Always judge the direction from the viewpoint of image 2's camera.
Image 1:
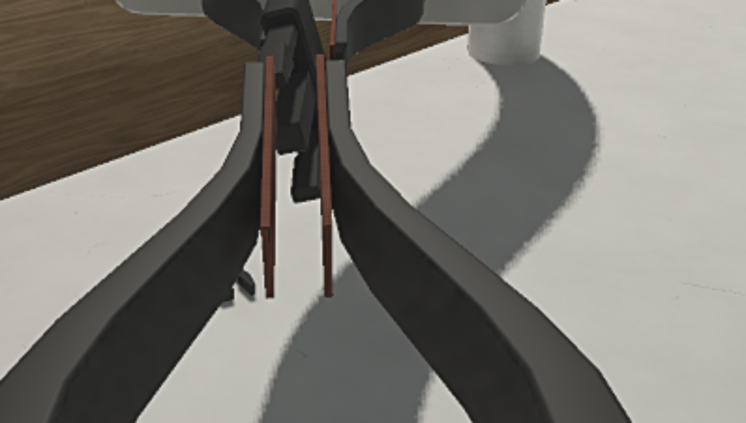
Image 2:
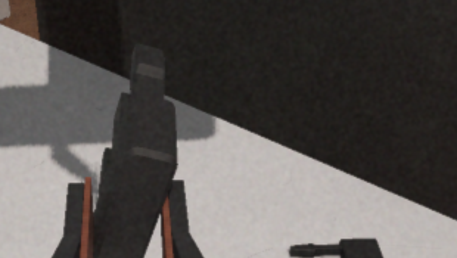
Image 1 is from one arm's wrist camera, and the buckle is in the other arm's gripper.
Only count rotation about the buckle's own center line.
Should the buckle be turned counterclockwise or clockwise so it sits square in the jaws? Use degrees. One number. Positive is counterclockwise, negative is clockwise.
+17
